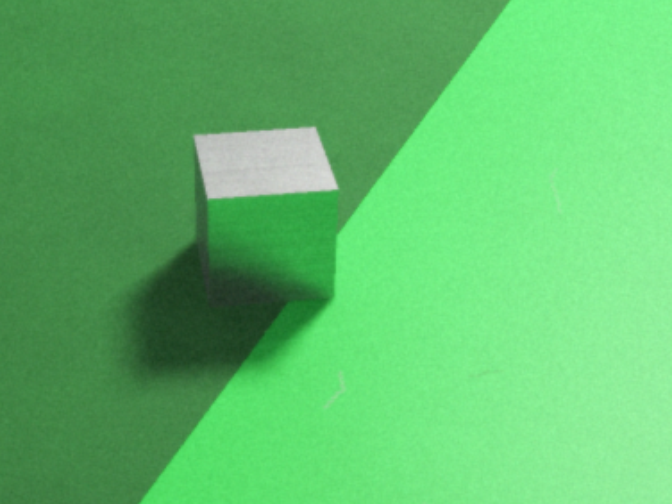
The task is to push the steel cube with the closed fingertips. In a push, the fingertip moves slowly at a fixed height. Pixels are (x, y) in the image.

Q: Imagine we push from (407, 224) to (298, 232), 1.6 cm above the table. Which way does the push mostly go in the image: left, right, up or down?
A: left

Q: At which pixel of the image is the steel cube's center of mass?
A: (263, 215)

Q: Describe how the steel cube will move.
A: It slides, and turns clockwise by about 35° (seen from above).
